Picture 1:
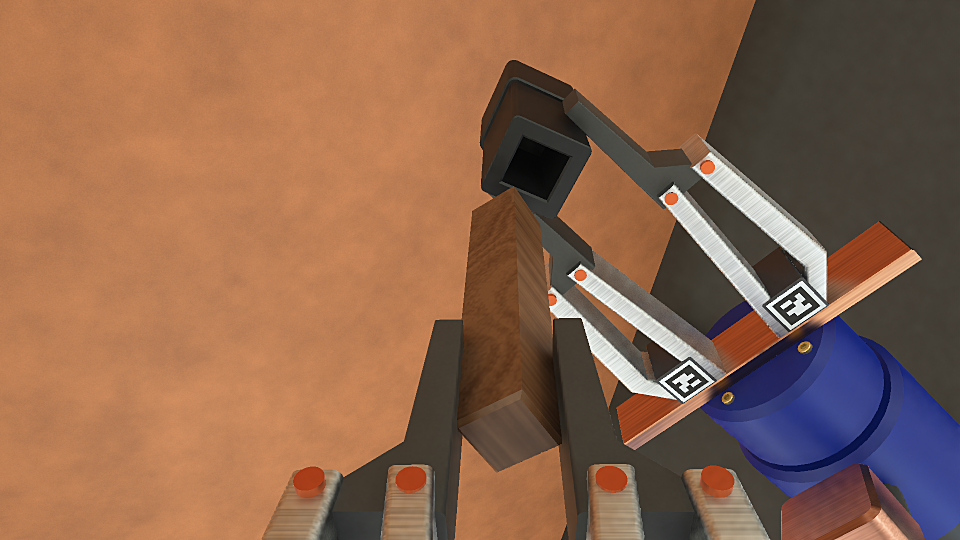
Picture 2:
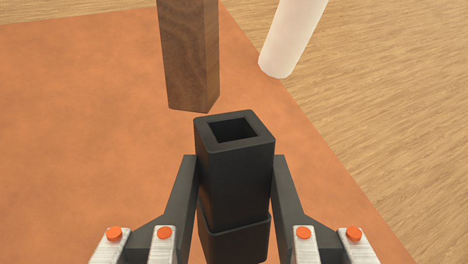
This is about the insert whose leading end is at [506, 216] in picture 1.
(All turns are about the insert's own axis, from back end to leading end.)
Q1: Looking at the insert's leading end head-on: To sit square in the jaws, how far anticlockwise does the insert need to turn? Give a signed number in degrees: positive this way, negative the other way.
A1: +32
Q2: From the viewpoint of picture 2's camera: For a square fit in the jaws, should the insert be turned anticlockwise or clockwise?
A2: clockwise
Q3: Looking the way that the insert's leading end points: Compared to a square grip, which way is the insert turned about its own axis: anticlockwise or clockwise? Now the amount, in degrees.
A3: anticlockwise, 32°
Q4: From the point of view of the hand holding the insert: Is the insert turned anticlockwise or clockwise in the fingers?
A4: anticlockwise
